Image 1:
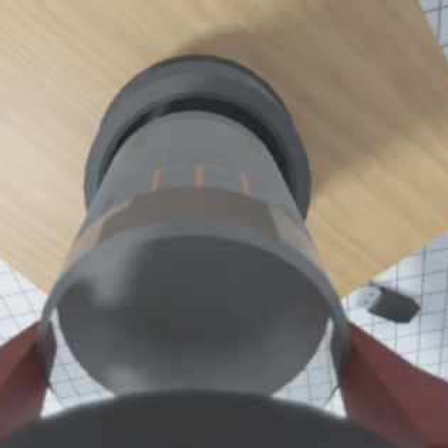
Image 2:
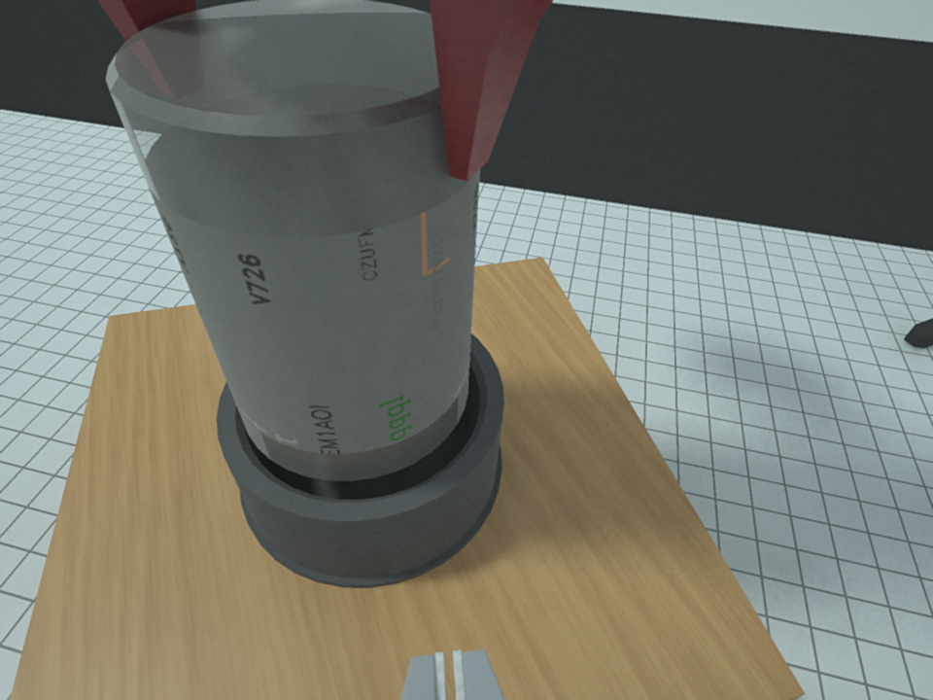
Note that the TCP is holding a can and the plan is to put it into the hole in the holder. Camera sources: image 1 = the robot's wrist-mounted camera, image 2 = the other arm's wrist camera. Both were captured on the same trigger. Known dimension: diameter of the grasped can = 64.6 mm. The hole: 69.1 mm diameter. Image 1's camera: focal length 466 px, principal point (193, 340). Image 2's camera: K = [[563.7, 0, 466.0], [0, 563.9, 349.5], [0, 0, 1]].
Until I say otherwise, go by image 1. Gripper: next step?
It's lined up and straight, so guide it straight in.
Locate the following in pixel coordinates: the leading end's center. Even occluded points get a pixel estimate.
(193, 206)
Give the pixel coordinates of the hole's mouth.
(197, 202)
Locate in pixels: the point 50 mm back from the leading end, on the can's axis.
(193, 271)
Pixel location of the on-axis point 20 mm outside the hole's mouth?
(197, 223)
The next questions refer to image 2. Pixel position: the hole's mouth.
(364, 391)
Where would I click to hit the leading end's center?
(358, 388)
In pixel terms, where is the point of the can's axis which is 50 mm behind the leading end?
(335, 246)
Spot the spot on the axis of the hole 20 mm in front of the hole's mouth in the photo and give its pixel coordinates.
(357, 343)
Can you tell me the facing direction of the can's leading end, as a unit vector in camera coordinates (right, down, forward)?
[-0.03, 0.70, 0.71]
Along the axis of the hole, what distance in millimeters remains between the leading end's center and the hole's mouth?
1.6 mm
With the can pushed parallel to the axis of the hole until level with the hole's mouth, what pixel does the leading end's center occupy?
(358, 392)
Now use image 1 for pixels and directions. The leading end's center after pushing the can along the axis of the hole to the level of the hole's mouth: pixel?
(193, 204)
